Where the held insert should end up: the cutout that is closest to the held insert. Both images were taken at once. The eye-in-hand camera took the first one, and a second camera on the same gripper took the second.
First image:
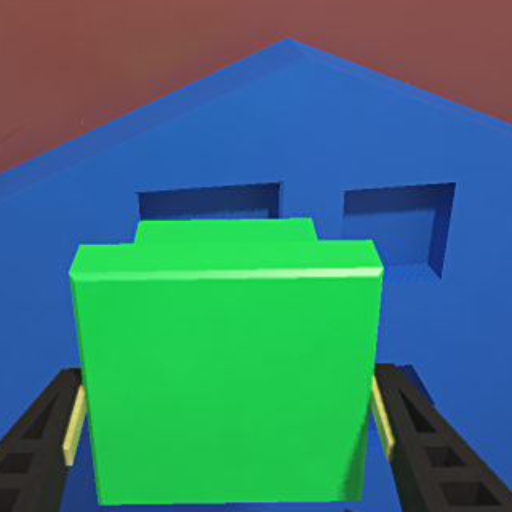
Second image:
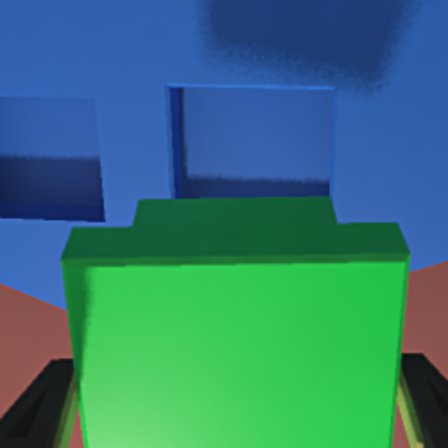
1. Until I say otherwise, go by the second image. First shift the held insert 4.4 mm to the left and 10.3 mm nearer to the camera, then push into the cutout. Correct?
Not yet. Swing the held insert's rear end 8° to the left, pivoting on its leading end. Then make that move, and push it straight in.
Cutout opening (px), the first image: (211, 252)
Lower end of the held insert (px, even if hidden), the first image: (226, 292)
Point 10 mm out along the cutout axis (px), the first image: (216, 269)
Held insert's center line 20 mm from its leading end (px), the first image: (227, 338)
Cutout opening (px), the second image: (250, 167)
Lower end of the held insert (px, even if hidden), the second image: (235, 278)
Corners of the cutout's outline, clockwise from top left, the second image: (168, 87), (333, 90), (327, 242), (175, 236)
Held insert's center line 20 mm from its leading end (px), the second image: (236, 330)
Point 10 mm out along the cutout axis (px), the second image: (245, 181)
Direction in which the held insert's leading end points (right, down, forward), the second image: [0.00, -0.45, 0.89]
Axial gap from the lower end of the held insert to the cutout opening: 39.4 mm
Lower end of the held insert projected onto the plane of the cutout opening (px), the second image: (255, 208)
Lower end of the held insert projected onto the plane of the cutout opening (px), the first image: (206, 219)
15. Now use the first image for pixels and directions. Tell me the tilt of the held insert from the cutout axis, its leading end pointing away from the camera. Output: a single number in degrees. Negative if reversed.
4
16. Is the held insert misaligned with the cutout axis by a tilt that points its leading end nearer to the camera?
No
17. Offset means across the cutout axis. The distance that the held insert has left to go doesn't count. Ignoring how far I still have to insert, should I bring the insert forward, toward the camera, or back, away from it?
I should bring it back.
